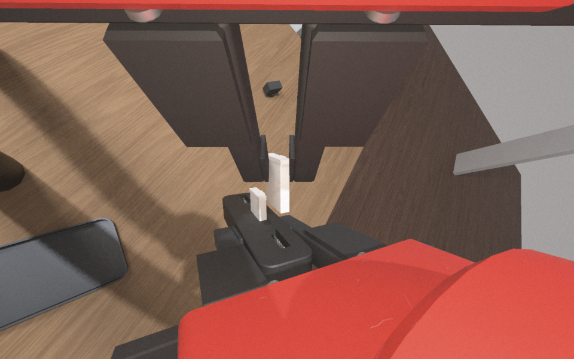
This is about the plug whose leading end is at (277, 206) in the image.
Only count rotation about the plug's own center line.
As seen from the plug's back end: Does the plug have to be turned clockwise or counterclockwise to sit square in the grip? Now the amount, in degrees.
25 deg clockwise

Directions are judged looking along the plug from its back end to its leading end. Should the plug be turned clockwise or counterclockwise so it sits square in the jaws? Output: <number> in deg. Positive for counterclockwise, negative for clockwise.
-25

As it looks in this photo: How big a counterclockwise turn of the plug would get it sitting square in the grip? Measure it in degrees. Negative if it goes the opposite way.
-25

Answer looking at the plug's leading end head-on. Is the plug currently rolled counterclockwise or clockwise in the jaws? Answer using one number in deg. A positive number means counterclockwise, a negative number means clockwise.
-25
